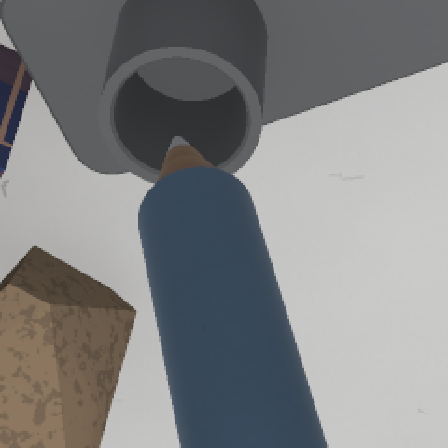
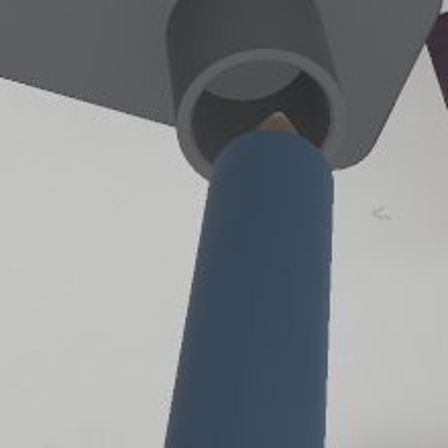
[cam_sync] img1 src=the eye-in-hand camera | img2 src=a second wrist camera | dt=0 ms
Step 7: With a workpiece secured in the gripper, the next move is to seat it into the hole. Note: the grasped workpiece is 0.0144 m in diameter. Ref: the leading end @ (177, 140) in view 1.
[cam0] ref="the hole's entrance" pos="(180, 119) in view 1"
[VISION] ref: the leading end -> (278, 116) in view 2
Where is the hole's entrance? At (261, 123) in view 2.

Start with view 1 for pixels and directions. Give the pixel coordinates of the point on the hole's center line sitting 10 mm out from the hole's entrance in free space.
(174, 159)

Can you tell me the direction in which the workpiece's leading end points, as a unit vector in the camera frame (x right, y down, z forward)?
[-0.18, -0.51, 0.84]

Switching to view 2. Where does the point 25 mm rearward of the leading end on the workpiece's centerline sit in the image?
(269, 208)

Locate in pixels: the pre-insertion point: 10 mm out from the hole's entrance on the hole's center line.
(269, 166)

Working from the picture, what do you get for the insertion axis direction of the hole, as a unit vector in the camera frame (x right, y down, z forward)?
[-0.03, -0.49, 0.87]

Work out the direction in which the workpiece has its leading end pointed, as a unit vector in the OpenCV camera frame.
[0.13, -0.38, 0.92]

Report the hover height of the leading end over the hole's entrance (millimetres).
1.2

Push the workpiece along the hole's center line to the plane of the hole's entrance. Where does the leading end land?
(277, 111)

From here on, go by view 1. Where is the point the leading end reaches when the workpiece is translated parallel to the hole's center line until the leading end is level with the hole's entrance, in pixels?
(178, 136)

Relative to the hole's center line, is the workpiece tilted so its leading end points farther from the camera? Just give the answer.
Yes

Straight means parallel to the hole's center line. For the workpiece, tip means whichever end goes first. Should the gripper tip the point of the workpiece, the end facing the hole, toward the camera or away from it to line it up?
Toward the camera

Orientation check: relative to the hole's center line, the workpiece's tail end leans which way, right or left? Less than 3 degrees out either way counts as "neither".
Right

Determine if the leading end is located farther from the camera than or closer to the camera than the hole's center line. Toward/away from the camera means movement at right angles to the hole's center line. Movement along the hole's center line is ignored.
Farther

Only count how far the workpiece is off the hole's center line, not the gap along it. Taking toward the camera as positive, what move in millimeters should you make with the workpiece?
2.6 mm
